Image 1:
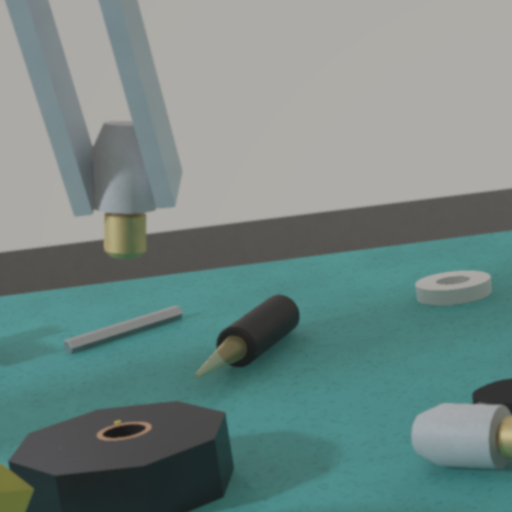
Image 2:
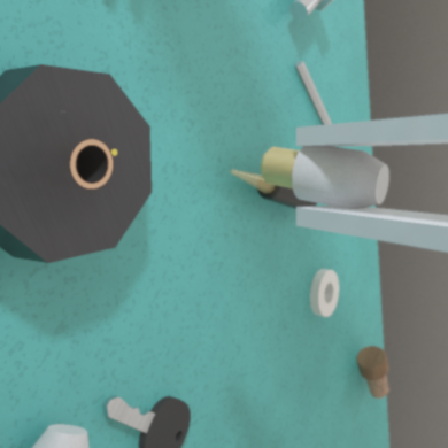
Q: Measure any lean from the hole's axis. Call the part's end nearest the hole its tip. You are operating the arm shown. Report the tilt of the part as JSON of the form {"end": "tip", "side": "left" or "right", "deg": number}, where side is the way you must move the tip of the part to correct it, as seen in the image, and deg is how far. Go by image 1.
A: {"end": "tip", "side": "right", "deg": 9}
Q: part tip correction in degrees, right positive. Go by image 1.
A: 9
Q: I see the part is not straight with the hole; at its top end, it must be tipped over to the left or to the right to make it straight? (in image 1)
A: It must be tipped to the left.
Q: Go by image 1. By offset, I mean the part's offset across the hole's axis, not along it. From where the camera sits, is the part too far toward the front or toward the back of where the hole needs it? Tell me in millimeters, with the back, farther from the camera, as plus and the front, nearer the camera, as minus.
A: +31.2 mm
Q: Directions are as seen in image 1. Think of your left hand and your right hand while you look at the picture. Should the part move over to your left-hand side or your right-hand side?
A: It should move over to the left-hand side.
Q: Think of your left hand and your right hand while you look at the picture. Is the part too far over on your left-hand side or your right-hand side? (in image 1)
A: It's too far over on the right-hand side.
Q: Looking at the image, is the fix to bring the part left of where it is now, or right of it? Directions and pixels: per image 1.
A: The fix is to bring it left.
